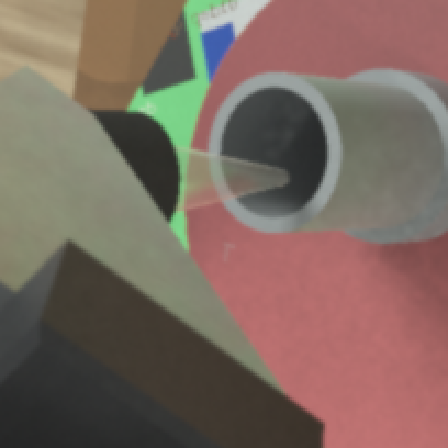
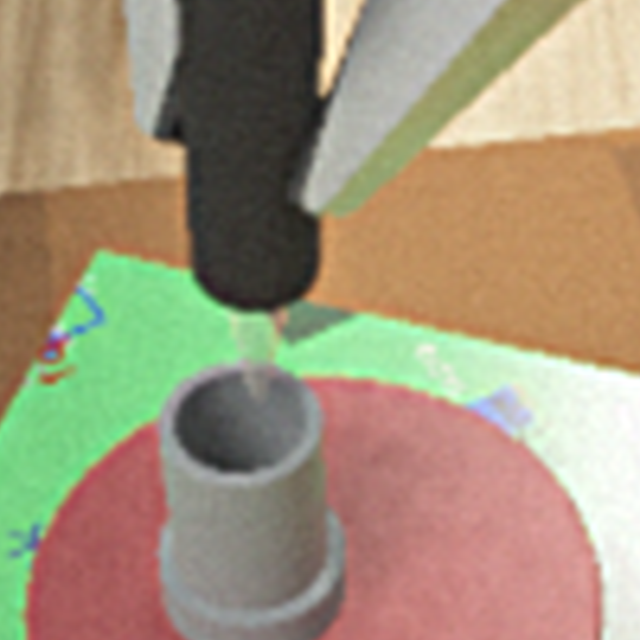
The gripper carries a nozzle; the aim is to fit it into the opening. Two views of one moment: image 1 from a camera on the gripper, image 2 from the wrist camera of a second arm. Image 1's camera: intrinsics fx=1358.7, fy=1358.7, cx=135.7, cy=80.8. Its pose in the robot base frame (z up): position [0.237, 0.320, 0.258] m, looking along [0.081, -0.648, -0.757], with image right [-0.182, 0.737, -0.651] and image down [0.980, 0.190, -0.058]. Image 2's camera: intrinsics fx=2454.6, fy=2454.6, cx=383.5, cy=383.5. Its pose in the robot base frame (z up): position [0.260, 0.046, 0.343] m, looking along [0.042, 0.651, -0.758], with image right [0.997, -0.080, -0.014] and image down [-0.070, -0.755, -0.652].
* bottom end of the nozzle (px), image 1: [283, 177]
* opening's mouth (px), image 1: [272, 152]
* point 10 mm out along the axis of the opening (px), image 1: [221, 150]
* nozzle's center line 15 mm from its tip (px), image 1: [194, 178]
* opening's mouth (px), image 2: [240, 421]
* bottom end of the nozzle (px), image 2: [258, 393]
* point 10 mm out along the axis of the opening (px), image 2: [235, 364]
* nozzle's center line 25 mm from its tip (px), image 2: [255, 259]
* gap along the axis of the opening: 1 mm
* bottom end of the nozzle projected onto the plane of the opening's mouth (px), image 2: [259, 400]
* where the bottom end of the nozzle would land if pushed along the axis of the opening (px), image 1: [289, 177]

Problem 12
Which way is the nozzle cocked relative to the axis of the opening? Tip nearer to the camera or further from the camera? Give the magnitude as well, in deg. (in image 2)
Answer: 5° further

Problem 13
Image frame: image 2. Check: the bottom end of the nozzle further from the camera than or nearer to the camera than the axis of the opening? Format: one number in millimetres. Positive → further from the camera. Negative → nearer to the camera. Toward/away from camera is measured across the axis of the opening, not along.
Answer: 3

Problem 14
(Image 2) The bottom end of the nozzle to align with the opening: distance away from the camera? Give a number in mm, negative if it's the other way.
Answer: -3

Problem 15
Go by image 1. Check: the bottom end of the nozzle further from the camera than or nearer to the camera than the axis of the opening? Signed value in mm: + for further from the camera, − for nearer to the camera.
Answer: -2

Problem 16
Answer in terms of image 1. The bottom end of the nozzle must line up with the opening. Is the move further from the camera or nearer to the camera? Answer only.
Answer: further

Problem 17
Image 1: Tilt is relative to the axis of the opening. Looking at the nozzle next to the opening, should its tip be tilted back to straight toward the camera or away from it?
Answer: Its tip should be tilted back away from the camera.
